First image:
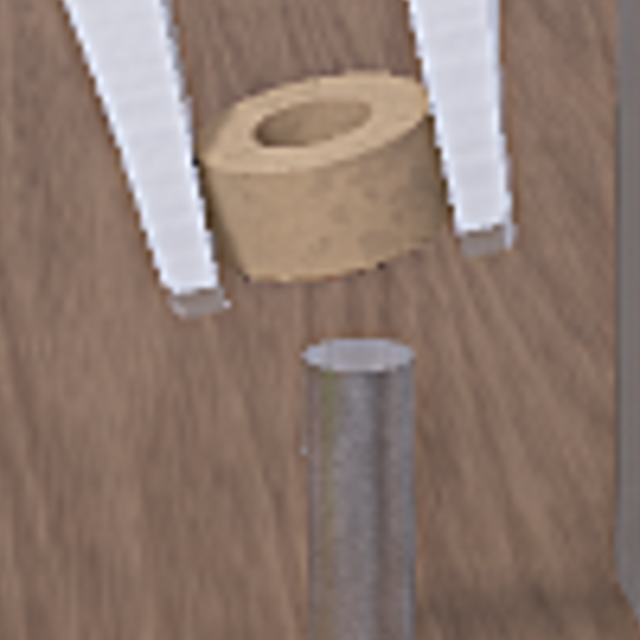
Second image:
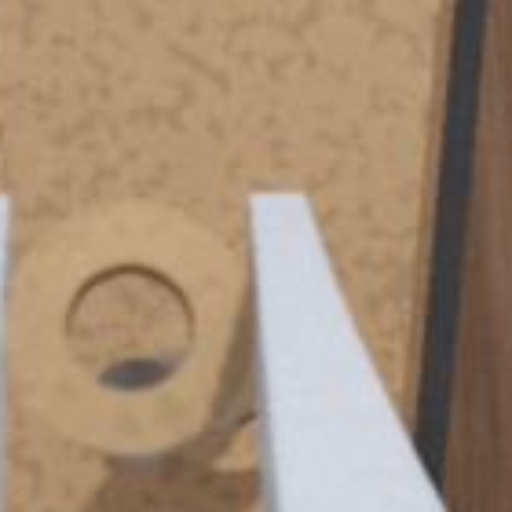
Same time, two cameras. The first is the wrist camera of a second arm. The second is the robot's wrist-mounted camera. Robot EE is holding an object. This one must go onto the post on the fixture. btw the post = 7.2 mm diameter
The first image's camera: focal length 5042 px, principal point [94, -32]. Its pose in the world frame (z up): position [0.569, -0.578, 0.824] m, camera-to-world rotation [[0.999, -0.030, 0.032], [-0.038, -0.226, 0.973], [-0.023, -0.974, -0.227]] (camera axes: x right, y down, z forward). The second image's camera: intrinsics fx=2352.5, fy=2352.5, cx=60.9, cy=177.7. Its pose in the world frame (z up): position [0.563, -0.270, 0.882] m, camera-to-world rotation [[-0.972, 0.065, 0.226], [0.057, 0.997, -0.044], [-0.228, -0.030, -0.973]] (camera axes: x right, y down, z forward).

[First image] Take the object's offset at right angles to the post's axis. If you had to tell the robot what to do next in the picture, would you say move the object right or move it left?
I'd say move it right.
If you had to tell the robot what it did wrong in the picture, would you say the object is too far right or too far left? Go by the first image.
I'd say it's too far left.
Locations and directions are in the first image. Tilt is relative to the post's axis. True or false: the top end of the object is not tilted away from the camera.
True
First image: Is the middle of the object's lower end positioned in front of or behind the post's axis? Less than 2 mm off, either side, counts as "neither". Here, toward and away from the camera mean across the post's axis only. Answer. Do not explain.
In front
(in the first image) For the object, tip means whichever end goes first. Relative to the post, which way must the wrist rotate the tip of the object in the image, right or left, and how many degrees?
Left, 11 degrees
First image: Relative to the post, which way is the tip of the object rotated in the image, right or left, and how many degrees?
Right, 11 degrees
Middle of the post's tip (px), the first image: [358, 354]
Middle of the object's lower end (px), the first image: [336, 232]
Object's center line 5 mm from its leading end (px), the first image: [320, 161]
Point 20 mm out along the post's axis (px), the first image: [355, 60]
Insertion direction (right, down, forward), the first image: [0.02, 0.97, 0.23]
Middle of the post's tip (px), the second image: [137, 409]
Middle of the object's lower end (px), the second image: [130, 335]
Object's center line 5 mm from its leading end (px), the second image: [130, 330]
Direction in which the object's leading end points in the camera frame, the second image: [0.03, 0.13, 0.99]
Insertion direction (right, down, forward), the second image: [0.23, 0.03, 0.97]
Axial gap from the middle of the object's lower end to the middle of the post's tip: 10 mm
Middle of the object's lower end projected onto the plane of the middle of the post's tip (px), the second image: [159, 330]
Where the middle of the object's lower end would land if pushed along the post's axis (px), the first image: [338, 380]
